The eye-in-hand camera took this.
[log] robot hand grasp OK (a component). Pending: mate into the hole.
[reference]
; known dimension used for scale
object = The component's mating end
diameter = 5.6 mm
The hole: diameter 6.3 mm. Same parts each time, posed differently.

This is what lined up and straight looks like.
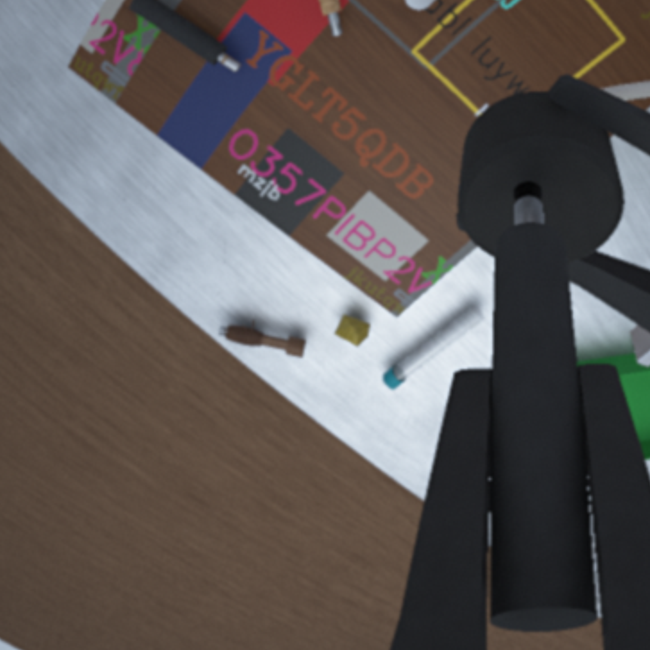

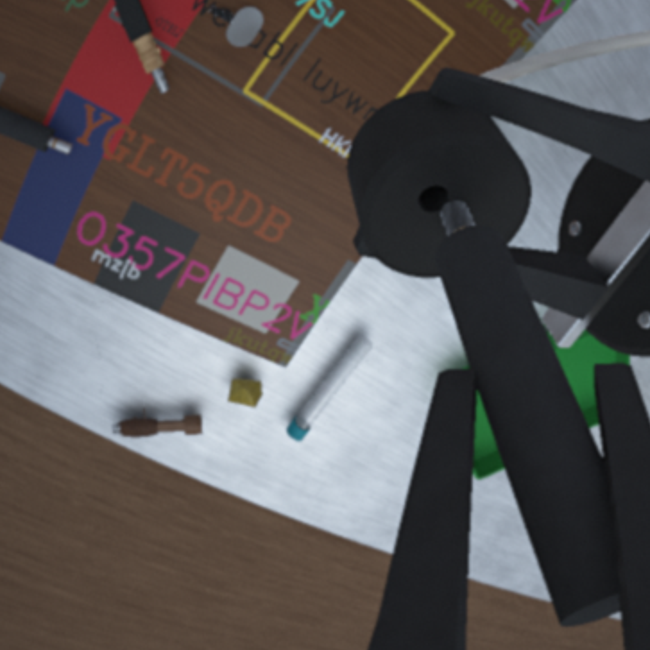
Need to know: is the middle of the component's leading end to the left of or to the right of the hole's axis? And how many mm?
2.6 mm right
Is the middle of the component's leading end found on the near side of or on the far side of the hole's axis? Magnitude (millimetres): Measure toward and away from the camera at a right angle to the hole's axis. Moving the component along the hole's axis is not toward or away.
4.7 mm to the far side
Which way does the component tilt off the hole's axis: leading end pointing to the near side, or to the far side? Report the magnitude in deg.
1° to the near side
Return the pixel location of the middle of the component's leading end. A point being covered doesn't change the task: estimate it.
[453, 211]

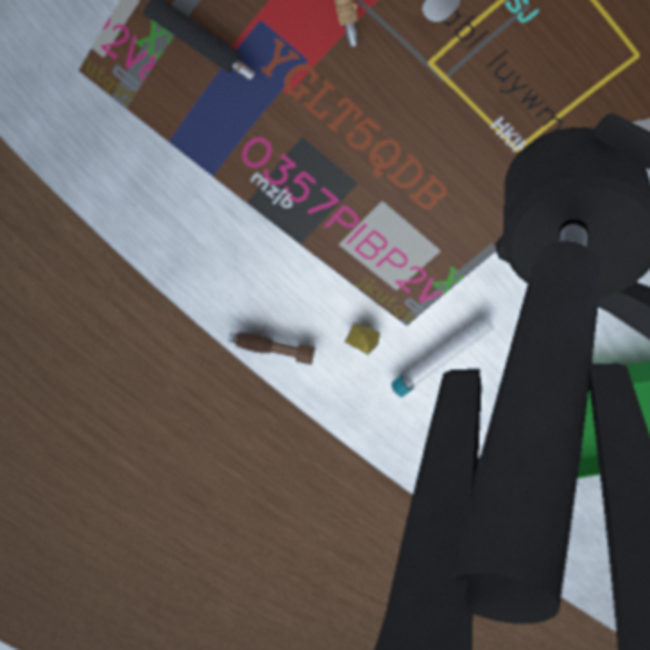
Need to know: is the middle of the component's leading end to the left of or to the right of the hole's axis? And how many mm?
0.1 mm left
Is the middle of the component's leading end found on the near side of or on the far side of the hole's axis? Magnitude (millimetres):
1.3 mm to the near side
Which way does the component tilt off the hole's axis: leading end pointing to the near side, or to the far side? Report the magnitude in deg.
11° to the far side
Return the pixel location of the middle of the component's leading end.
[574, 235]

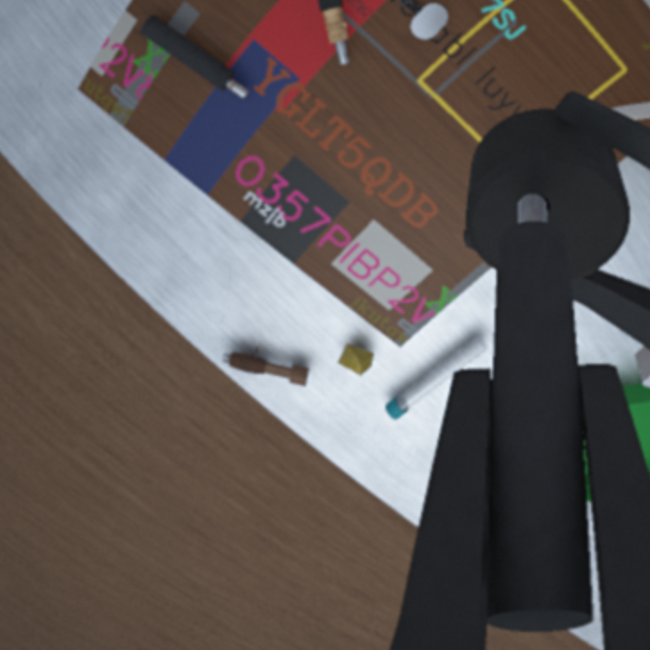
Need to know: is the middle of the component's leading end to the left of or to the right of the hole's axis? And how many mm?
0.7 mm left
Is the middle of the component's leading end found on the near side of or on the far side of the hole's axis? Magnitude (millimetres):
3.5 mm to the near side
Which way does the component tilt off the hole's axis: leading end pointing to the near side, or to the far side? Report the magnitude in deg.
4° to the near side
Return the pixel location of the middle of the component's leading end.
[532, 204]

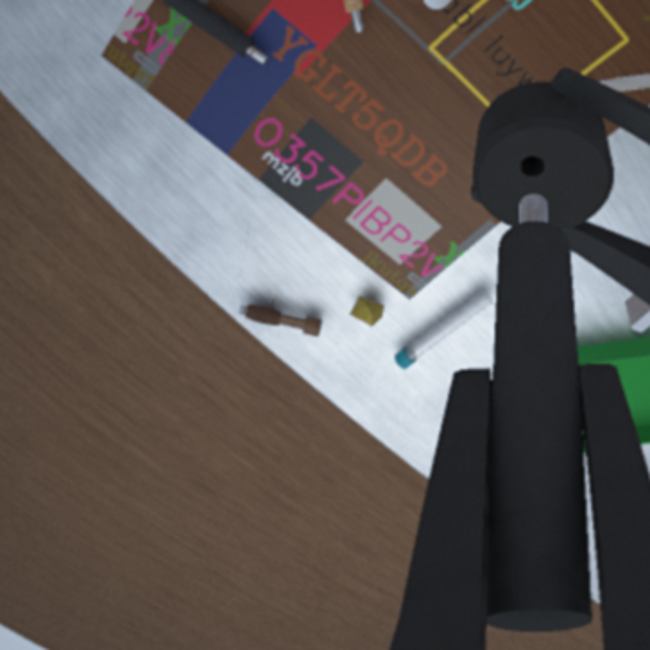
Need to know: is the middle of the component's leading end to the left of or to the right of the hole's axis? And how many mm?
0.1 mm right
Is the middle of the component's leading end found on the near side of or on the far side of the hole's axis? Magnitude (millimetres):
8.9 mm to the near side
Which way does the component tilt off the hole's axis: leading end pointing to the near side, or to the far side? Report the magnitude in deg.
1° to the near side
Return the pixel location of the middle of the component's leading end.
[533, 204]
